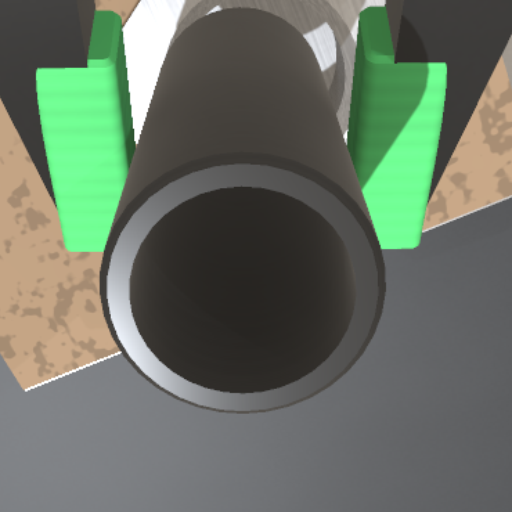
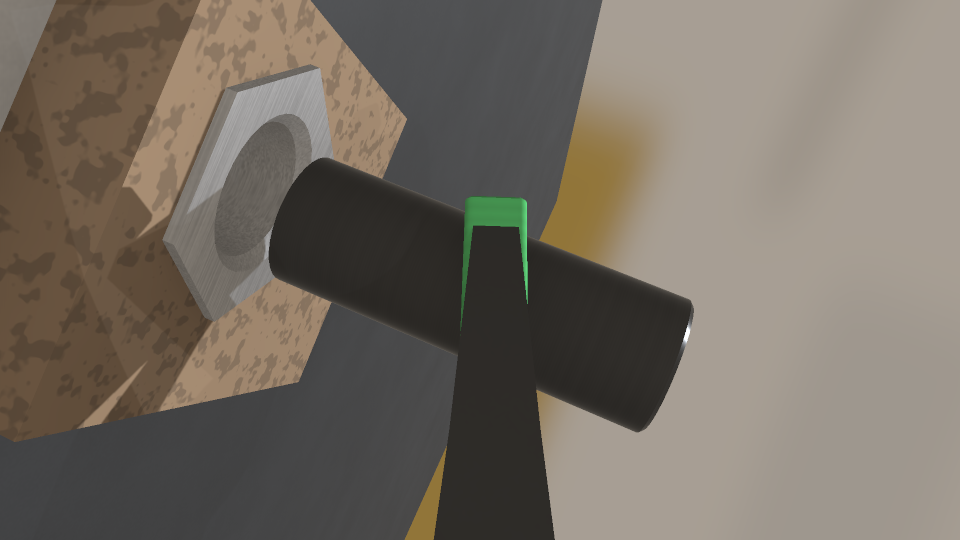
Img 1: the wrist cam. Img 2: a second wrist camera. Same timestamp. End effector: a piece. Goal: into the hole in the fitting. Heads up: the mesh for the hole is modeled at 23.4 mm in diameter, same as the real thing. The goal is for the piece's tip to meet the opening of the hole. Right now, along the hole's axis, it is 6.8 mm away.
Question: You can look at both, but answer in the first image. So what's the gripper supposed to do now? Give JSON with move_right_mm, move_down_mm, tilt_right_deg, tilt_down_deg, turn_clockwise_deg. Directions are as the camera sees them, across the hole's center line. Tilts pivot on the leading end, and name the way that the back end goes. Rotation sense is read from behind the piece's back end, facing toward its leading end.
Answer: {"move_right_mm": 3.0, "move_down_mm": 0.2, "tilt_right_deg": 0, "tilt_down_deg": 0, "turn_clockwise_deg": 0}
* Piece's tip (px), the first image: (240, 94)
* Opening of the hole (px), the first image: (261, 84)
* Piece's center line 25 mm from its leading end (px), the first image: (240, 150)
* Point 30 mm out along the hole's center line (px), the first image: (267, 147)
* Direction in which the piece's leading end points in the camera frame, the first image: [0.01, -0.49, 0.87]
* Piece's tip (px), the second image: (306, 219)
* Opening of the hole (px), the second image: (267, 194)
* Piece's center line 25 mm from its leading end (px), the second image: (442, 275)
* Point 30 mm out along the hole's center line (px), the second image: (433, 261)
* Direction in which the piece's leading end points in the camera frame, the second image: [-0.92, -0.37, 0.15]
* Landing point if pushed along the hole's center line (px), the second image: (270, 205)
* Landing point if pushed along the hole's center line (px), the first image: (240, 82)
